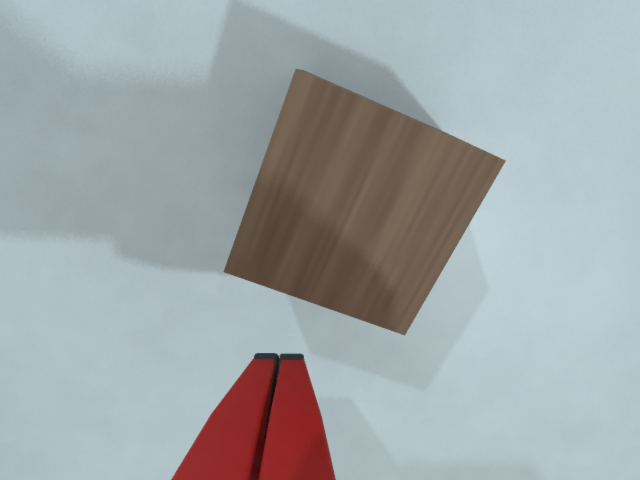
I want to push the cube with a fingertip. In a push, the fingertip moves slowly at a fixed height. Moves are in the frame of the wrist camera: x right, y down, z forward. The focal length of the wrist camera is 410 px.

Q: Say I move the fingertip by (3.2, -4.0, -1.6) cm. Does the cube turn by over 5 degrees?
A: Yes.

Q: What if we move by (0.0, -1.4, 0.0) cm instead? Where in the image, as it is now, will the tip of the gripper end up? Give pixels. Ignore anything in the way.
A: (279, 325)

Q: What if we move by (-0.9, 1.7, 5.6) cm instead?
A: (271, 370)

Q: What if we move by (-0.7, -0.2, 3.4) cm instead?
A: (271, 336)

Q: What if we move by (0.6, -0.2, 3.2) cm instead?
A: (303, 338)

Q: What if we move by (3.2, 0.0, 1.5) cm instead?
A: (378, 356)

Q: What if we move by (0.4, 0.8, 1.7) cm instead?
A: (296, 380)

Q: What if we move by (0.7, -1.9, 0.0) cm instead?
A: (303, 306)
